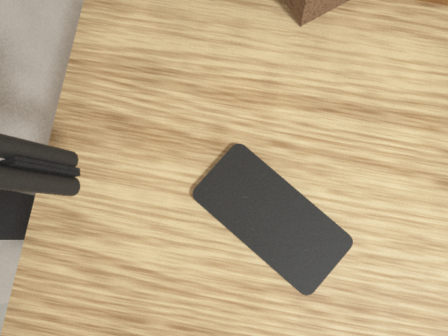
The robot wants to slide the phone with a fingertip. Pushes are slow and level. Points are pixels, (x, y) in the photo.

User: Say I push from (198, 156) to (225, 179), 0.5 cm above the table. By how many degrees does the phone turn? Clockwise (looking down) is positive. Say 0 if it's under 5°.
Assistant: 0
